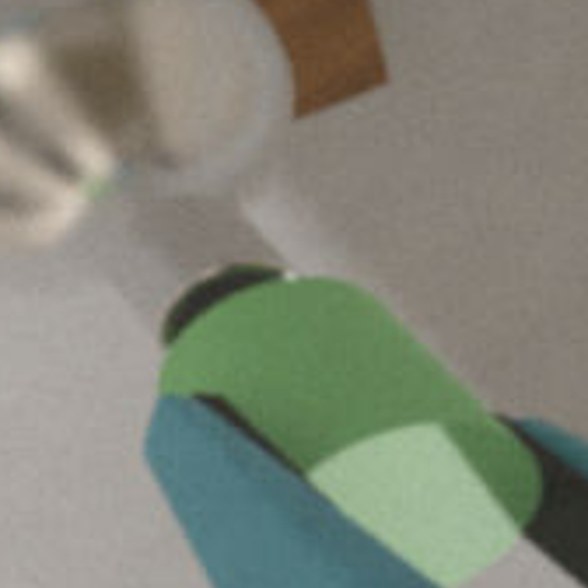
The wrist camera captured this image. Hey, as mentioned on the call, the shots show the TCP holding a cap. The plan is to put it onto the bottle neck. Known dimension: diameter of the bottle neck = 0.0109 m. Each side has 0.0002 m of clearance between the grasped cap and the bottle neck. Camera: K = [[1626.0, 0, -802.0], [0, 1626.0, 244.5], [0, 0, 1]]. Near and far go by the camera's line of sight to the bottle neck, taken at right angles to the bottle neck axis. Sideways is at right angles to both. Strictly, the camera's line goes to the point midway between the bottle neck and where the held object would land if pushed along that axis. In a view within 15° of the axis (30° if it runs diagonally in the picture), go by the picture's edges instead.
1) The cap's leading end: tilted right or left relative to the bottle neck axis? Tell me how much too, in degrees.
Left, 0.6°

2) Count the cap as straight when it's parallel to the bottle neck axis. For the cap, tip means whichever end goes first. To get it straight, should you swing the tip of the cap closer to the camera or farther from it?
farther

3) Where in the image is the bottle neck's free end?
(235, 322)

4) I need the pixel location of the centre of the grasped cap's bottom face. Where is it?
(272, 364)

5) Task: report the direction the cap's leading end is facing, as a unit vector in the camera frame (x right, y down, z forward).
[0.04, -0.54, 0.84]

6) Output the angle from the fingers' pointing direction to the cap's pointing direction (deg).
9.9°

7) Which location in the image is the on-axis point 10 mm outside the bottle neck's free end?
(300, 402)

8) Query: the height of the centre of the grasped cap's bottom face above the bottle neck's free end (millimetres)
6 mm

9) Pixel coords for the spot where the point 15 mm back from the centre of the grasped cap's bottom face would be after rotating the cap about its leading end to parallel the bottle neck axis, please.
(382, 500)

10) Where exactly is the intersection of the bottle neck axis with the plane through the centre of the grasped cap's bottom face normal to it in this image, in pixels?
(271, 366)

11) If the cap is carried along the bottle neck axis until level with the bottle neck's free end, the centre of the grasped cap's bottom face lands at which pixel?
(236, 321)

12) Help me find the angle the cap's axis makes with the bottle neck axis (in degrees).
2.2°
